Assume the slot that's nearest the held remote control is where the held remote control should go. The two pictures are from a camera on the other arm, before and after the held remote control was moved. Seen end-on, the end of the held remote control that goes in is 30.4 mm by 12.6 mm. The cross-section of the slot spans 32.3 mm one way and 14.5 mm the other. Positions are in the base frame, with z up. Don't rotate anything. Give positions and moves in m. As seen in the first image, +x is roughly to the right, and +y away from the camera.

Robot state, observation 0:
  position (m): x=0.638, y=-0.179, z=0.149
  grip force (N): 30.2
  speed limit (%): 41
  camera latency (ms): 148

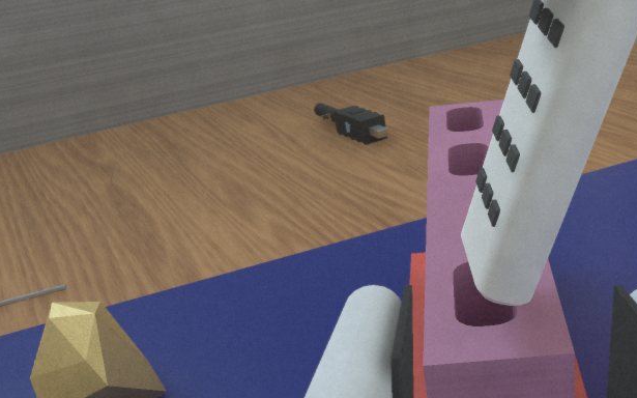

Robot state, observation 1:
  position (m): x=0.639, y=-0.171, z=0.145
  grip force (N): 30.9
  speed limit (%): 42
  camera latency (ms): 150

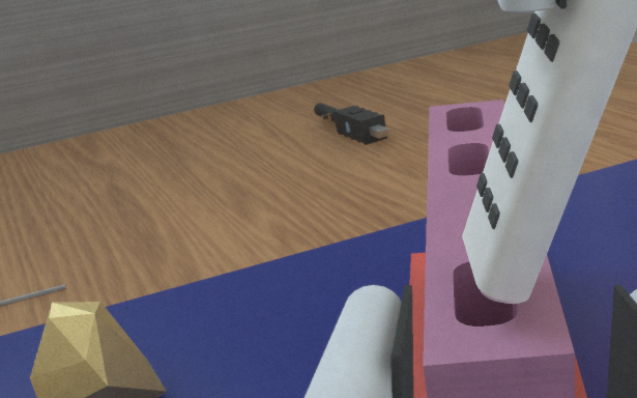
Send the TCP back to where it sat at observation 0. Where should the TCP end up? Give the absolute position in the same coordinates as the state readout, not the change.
x=0.638, y=-0.179, z=0.149
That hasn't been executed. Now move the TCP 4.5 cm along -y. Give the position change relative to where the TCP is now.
x=0.000, y=-0.045, z=0.000
